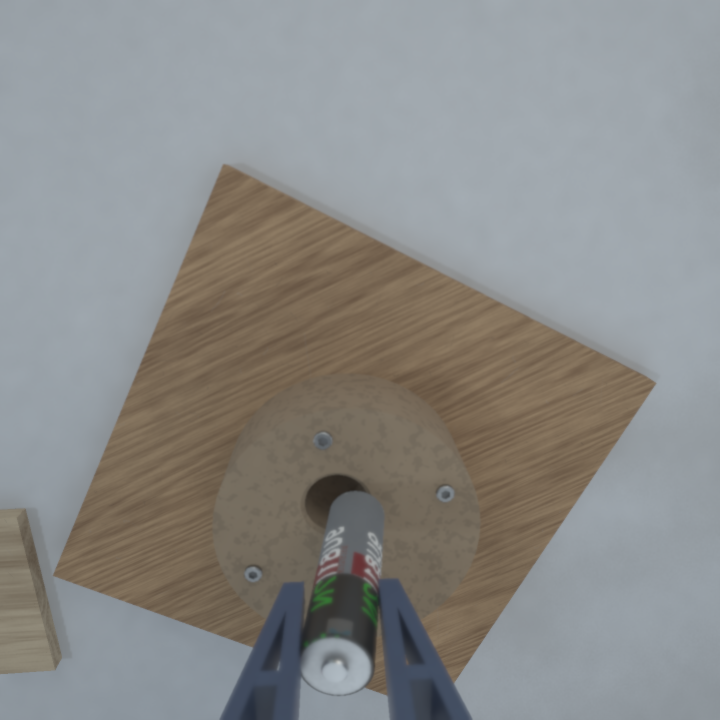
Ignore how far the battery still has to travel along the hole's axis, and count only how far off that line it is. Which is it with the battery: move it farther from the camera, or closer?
Move it closer to the camera, 1 mm.
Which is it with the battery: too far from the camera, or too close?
Too far from the camera, 1 mm.
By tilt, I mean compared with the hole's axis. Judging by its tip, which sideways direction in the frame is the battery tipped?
Right
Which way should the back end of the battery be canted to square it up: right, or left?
It should be canted right.
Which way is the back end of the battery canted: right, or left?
It's canted left.
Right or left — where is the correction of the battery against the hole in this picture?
Left
